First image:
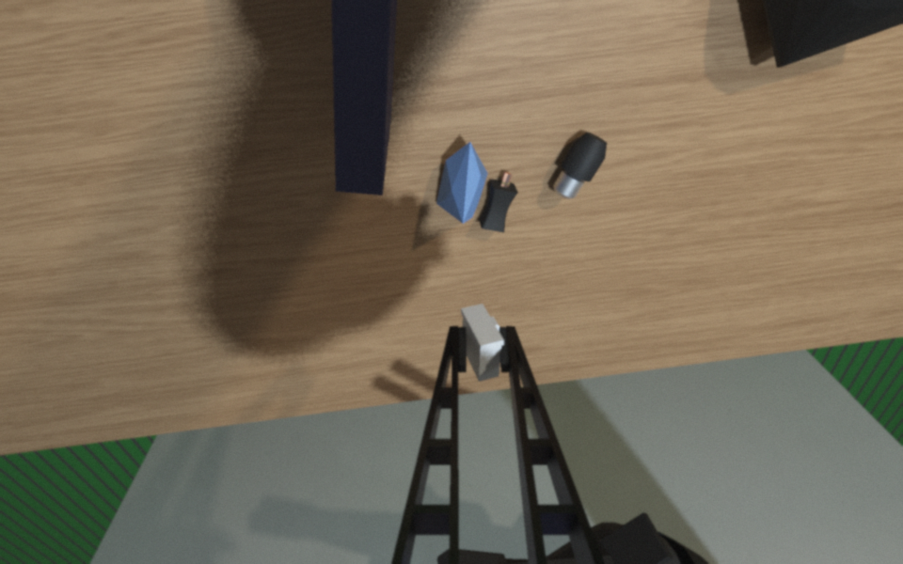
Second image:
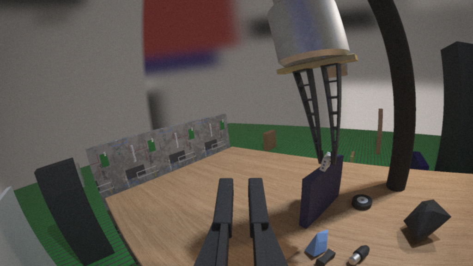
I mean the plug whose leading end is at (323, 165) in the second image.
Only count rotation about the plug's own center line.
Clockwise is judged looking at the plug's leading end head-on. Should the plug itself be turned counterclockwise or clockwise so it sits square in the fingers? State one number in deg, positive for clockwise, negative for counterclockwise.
-19
